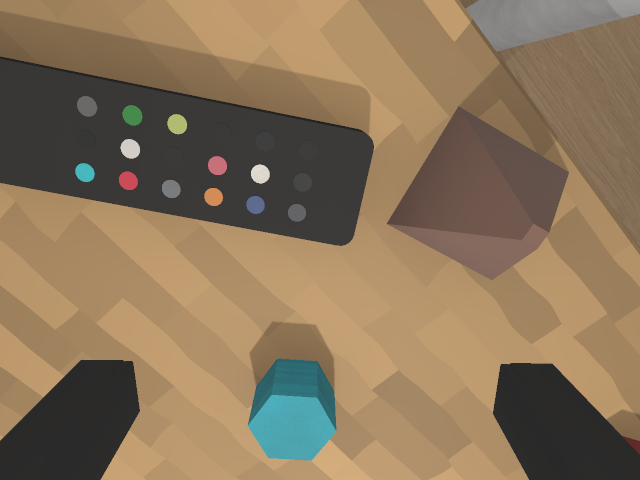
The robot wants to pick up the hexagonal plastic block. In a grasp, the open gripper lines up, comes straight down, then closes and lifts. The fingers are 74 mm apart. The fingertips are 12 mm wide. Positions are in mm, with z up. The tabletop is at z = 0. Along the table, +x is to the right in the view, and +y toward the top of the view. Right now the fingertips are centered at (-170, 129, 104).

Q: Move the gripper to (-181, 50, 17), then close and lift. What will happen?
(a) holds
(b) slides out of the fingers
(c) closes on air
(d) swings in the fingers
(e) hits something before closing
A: a

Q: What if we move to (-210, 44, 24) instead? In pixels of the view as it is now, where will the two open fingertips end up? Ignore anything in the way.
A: (143, 436) and (312, 437)

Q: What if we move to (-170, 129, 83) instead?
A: (170, 333) and (463, 335)
